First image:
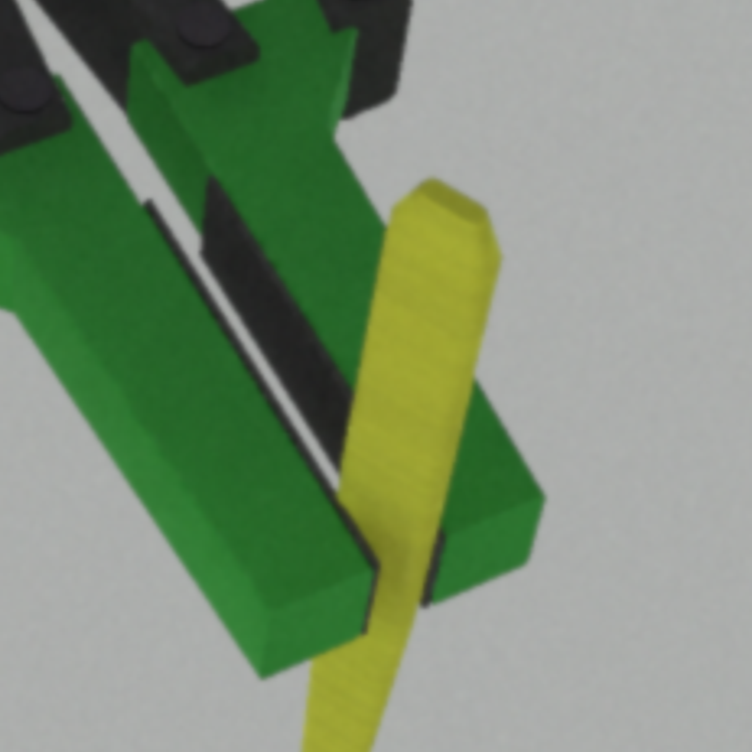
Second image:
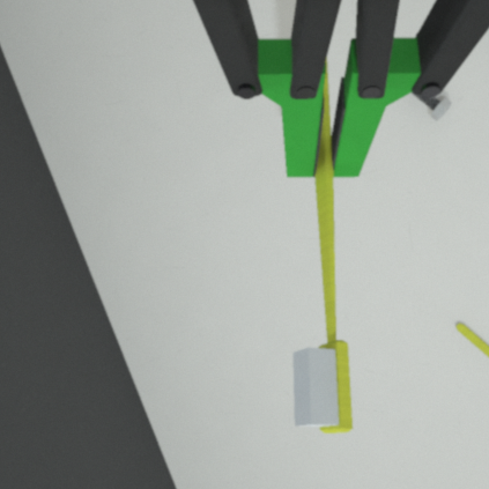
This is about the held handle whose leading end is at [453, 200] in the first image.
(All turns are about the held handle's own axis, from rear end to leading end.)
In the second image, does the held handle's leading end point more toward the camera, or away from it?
Away

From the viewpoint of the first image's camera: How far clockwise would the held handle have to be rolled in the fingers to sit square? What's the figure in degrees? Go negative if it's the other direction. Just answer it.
28.0

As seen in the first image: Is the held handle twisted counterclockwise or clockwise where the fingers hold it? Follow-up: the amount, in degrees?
28.0 degrees counterclockwise

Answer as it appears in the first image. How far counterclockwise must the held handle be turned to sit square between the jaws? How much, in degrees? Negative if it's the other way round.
-28.0

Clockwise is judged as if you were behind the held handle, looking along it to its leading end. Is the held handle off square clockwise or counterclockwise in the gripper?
Clockwise
